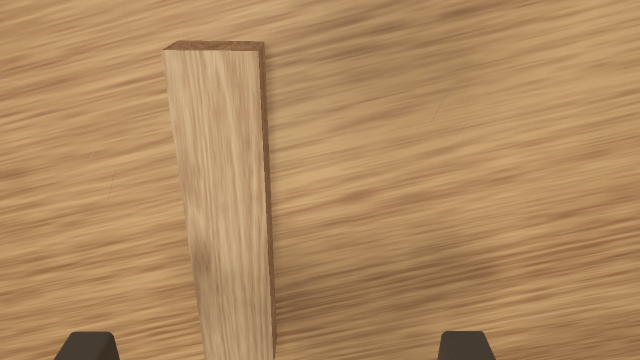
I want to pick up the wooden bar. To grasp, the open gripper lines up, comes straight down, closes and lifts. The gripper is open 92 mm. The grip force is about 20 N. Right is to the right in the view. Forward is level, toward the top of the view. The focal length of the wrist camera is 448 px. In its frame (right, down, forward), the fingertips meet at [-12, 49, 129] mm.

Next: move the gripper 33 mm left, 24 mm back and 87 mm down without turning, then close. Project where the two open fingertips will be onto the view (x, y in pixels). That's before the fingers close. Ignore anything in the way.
[130, 245] and [320, 245]

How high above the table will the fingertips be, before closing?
31 mm

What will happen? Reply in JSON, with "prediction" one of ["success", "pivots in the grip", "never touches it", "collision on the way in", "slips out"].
{"prediction": "never touches it"}

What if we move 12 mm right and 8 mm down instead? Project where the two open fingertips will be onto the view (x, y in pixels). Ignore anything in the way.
[168, 328] and [469, 327]

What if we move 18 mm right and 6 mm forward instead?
[177, 332] and [502, 332]
